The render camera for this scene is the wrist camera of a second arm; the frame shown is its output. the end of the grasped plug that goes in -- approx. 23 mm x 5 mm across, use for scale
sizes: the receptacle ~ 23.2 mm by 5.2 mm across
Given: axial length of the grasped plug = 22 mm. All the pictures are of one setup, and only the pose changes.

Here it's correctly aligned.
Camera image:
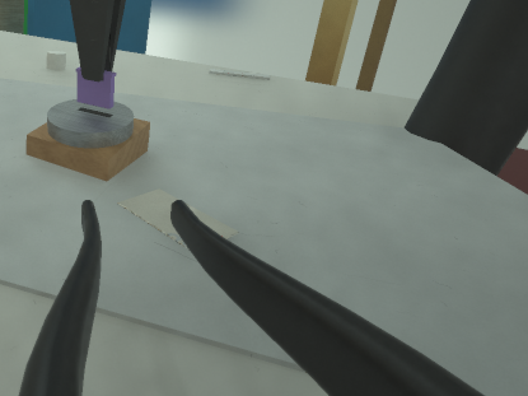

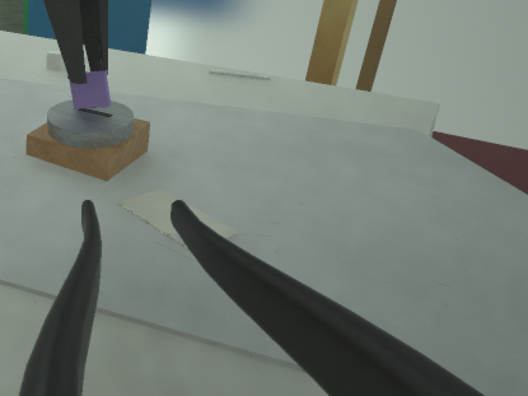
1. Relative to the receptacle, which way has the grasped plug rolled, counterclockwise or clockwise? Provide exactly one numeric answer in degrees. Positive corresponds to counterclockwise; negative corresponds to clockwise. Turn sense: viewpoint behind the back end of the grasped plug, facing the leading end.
+10
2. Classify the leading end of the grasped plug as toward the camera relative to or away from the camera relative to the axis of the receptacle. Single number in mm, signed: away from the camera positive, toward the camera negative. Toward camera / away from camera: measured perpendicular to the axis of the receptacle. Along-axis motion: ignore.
+0.9
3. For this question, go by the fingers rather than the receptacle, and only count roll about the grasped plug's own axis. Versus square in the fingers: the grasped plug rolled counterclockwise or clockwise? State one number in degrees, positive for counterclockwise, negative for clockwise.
+31
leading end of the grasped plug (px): (92, 107)

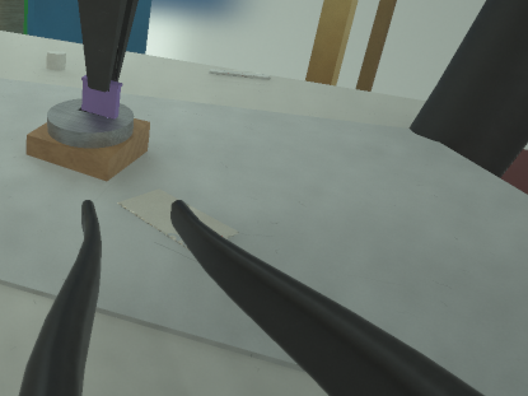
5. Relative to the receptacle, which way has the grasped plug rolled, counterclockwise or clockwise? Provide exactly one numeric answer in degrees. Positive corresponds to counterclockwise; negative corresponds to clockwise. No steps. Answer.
0
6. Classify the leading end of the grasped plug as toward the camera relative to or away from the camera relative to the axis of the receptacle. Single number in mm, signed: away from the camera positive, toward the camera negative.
-3.6
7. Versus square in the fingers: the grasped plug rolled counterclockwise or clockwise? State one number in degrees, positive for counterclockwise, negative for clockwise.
0
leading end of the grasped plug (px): (99, 113)

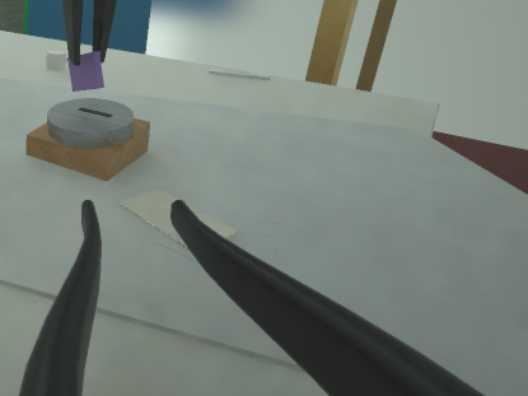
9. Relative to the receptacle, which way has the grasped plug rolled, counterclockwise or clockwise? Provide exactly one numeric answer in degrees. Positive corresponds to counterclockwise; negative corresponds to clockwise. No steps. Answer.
-13
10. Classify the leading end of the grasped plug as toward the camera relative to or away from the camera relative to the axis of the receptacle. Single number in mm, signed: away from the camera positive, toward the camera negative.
+2.2
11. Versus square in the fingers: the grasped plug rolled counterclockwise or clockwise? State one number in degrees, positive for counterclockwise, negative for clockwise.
+28
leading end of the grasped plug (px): (88, 89)

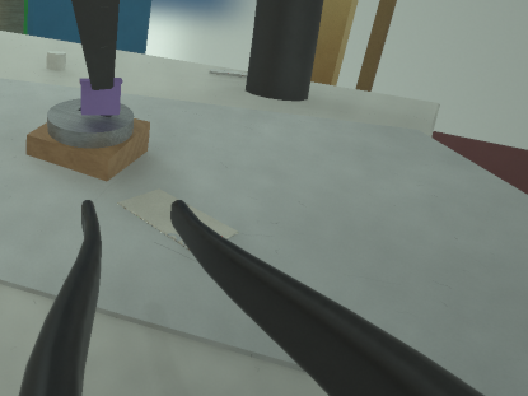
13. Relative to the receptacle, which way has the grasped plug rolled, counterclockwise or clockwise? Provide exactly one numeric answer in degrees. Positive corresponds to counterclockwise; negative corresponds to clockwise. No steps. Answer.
+33
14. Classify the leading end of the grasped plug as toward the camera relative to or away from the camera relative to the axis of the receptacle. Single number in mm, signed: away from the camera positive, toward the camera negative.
-7.0
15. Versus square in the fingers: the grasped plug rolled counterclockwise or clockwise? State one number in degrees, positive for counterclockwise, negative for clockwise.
0
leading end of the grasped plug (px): (100, 113)

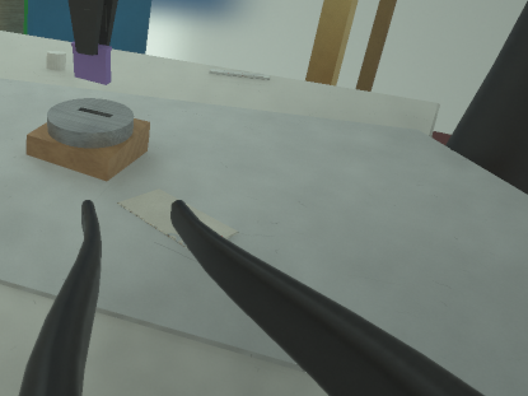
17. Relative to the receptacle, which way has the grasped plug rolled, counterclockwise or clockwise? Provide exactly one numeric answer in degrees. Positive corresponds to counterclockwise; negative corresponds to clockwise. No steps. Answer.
-6
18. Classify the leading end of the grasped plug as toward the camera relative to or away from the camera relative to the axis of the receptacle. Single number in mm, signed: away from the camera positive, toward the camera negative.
-4.9
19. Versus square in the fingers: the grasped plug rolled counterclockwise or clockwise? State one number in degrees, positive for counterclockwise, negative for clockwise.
0
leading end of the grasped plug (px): (92, 79)
